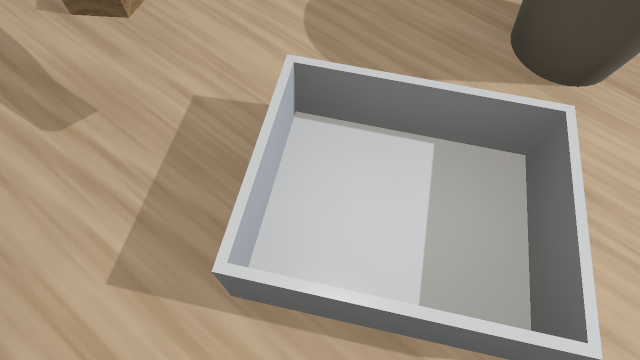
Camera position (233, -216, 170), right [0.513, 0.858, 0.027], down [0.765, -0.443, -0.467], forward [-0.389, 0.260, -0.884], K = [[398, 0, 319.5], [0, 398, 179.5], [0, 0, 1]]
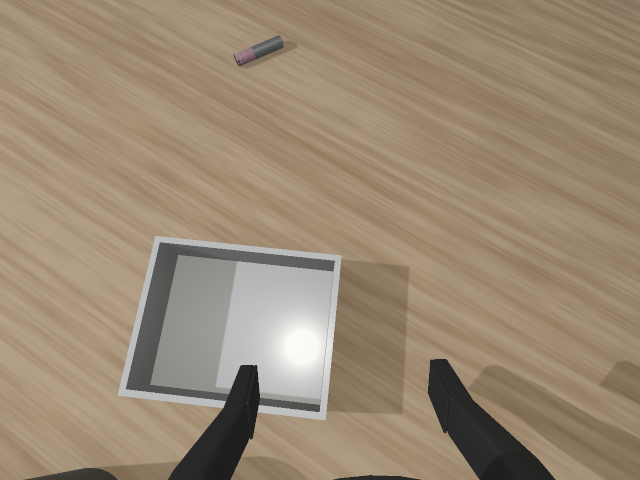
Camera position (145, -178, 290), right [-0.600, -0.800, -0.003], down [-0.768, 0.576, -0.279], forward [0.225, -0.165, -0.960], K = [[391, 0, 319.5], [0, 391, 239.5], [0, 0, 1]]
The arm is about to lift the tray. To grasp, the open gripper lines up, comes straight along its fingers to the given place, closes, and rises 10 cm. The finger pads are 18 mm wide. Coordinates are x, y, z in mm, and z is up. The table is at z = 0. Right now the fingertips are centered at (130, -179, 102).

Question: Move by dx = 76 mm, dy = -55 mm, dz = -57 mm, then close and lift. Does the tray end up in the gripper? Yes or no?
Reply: No

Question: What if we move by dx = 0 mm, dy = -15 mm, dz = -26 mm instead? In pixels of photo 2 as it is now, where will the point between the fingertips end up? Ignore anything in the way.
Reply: (363, 357)

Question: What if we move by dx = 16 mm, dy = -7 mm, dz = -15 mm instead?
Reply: (334, 341)
